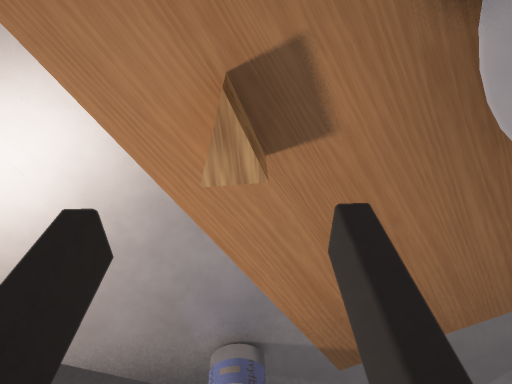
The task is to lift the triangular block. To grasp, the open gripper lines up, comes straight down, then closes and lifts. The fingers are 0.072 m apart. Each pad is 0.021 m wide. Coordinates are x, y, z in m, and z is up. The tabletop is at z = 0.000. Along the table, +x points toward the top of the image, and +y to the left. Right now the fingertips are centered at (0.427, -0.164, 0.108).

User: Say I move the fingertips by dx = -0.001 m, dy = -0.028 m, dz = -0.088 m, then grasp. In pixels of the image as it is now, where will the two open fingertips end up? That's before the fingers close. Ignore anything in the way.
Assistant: (216, 131) and (344, 129)

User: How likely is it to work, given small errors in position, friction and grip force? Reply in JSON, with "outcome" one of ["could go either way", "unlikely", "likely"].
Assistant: {"outcome": "unlikely"}

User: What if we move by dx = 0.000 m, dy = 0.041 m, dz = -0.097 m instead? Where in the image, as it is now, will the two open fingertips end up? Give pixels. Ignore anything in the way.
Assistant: (99, 124) and (223, 122)

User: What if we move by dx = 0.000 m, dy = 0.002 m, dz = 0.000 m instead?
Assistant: (102, 231) and (324, 227)

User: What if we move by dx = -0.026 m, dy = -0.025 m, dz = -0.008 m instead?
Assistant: (196, 268) and (379, 264)
